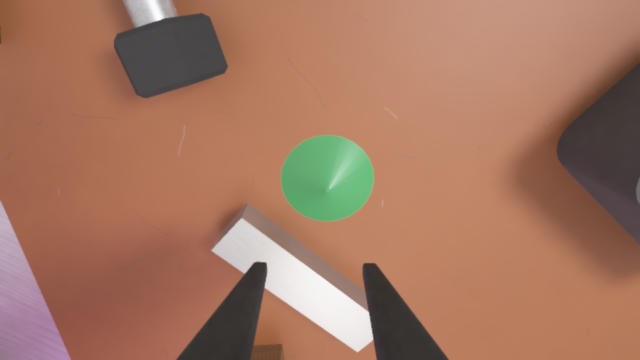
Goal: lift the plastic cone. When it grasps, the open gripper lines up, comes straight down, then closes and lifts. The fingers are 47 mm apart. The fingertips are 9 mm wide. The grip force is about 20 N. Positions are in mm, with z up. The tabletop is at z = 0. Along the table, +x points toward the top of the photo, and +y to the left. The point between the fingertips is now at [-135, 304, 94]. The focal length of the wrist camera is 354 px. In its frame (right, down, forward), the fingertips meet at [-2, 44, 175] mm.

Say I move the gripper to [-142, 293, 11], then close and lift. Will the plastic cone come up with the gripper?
No.

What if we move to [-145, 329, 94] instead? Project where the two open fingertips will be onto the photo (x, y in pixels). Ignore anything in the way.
[218, 283] and [311, 284]

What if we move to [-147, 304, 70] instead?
[274, 259] and [356, 260]

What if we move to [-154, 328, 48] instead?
[240, 248] and [314, 249]

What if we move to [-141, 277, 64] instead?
[322, 245] and [403, 246]

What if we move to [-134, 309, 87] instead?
[258, 257] and [351, 258]

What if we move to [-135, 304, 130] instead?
[255, 323] and [373, 324]

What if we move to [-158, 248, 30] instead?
[363, 238] and [432, 239]

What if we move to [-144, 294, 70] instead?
[290, 254] and [374, 255]
